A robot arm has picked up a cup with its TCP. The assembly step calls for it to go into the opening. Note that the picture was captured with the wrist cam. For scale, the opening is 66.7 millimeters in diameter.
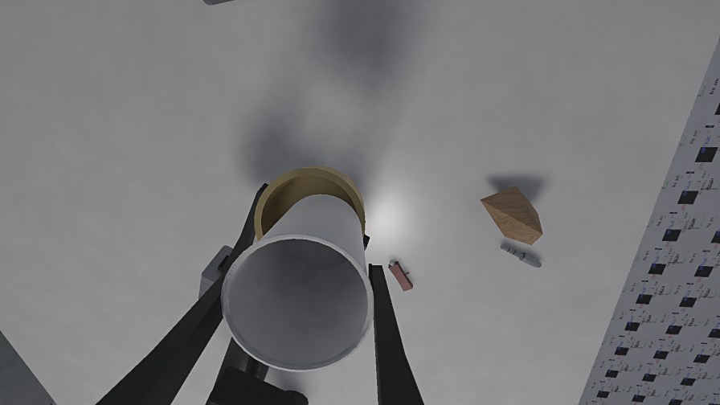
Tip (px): (322, 232)
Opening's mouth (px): (309, 223)
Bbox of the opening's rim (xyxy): [261, 175, 358, 270]
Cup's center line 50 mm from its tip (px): (311, 264)
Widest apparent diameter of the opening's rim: 98 px
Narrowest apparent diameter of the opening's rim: 94 px
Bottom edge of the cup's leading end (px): (323, 269)

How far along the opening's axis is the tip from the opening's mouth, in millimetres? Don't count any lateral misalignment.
Can't tell exactly from nearly end-on: roughly 2 to 26 mm. A look from the side would help.
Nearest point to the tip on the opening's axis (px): (308, 225)
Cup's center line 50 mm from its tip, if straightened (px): (311, 255)
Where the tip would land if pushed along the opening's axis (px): (323, 230)

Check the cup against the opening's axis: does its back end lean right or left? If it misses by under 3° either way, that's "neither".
neither

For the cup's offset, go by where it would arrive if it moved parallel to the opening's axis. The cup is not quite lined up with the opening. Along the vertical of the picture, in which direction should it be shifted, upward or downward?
Upward

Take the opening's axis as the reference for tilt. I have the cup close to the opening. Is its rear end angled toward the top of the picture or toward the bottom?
Bottom
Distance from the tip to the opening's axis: 10.3 mm
